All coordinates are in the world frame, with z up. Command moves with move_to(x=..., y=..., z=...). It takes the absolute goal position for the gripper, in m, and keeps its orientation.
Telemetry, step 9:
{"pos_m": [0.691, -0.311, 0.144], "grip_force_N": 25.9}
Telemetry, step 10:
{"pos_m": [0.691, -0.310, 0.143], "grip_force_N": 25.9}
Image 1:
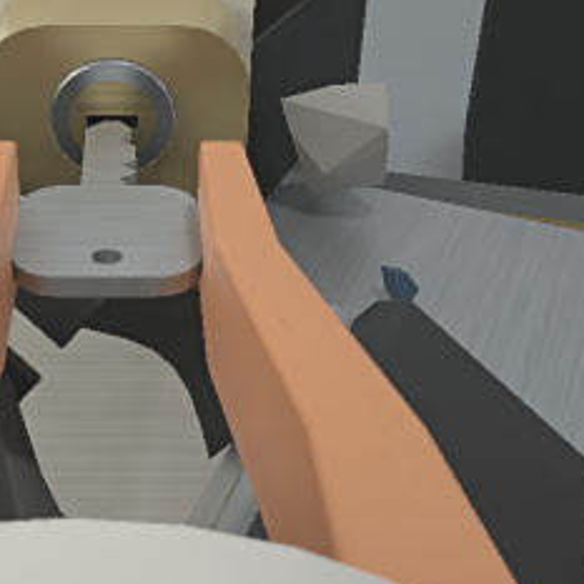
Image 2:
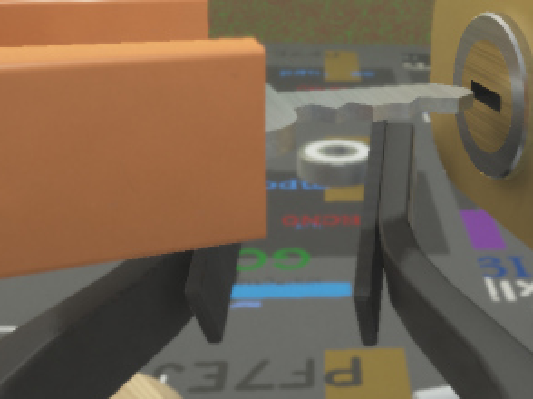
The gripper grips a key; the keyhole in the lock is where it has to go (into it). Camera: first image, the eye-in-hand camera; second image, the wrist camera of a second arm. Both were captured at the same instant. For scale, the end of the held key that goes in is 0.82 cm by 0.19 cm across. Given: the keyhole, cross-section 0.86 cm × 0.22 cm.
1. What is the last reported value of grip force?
25.9 N
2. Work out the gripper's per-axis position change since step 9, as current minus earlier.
[0.000, 0.001, -0.001]
